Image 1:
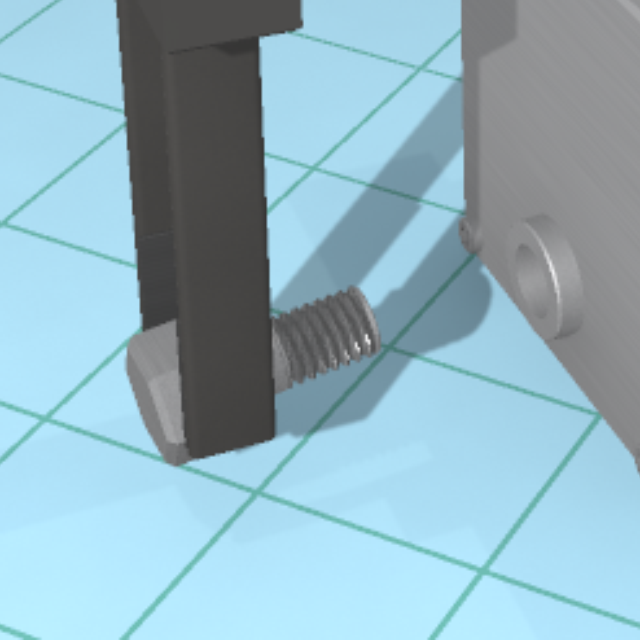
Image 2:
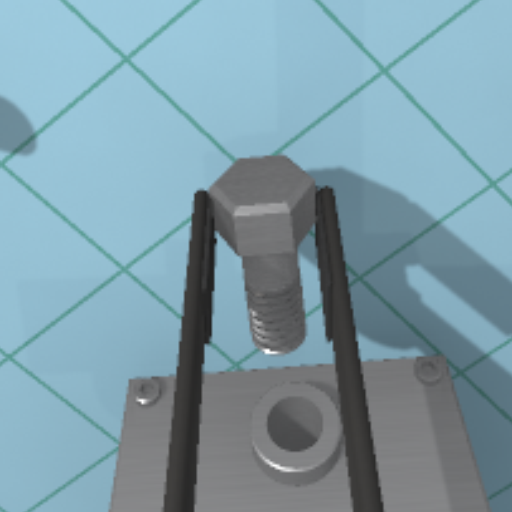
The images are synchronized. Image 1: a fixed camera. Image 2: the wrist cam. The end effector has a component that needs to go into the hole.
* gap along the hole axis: 29.7 mm
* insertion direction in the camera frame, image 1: [0.85, -0.22, 0.47]
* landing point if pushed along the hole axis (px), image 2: (289, 439)
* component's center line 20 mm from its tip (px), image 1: (247, 365)
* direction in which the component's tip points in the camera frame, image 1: [0.85, -0.31, 0.44]
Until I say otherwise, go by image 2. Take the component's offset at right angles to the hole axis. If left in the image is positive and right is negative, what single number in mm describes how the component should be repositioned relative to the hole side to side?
-1.6 mm
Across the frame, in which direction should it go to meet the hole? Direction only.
right
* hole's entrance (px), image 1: (532, 281)
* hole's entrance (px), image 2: (294, 423)
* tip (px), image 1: (366, 319)
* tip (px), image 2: (279, 334)
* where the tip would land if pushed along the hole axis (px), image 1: (535, 268)
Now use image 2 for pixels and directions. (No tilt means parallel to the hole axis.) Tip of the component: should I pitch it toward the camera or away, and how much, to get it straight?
Away, 5.0°
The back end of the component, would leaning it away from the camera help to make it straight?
No
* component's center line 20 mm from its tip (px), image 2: (269, 250)
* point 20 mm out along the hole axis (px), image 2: (288, 354)
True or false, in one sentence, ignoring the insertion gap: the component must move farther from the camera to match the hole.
True, it must move farther from the camera.
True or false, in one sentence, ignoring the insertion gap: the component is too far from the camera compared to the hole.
False, it is not too far from the camera.
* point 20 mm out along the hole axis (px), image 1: (420, 314)
